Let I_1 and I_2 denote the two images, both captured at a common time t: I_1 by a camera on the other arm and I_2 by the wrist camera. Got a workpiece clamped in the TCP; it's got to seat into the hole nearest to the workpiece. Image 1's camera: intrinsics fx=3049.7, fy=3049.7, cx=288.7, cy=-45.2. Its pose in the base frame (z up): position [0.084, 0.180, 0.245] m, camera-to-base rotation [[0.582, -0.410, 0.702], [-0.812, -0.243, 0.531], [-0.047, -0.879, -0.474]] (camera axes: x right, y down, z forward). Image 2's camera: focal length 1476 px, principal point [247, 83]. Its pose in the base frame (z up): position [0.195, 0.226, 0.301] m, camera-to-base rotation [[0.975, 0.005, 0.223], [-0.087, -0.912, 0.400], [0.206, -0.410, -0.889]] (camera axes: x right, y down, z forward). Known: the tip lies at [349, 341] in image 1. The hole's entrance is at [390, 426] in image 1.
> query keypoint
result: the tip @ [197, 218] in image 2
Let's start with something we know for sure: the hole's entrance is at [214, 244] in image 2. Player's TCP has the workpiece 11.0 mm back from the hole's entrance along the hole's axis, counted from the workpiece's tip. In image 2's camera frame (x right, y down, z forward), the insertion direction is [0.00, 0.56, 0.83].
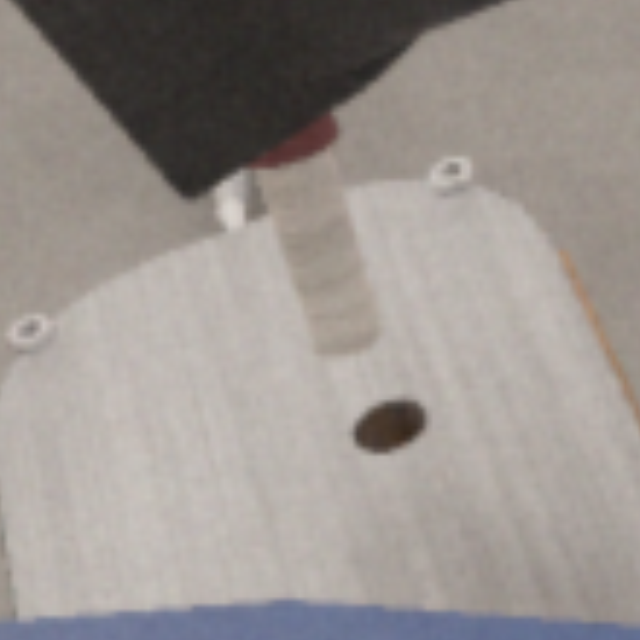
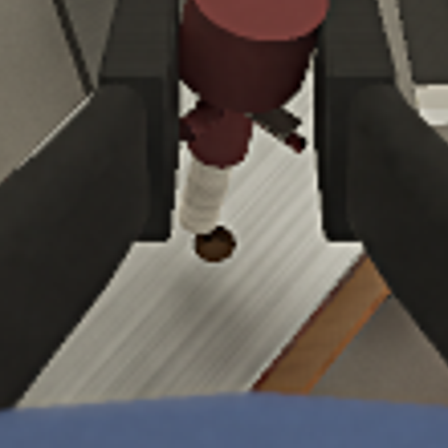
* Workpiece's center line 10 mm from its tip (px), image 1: [312, 220]
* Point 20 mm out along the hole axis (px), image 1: [312, 224]
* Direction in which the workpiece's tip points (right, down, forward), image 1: [0.28, 0.92, 0.28]
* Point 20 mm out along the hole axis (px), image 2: [211, 173]
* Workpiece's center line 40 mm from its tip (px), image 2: [252, 16]
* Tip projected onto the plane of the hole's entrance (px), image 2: [199, 255]
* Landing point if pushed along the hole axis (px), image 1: [391, 450]
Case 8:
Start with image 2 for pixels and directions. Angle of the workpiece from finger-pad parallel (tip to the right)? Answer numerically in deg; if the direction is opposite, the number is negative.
-11
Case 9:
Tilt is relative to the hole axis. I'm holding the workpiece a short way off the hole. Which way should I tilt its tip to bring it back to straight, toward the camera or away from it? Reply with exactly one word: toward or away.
away
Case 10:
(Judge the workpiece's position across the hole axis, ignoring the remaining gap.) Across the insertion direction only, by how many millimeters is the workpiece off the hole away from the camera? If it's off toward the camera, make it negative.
-1.8 mm
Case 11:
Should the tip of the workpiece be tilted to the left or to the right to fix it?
The tip should be tilted to the right.
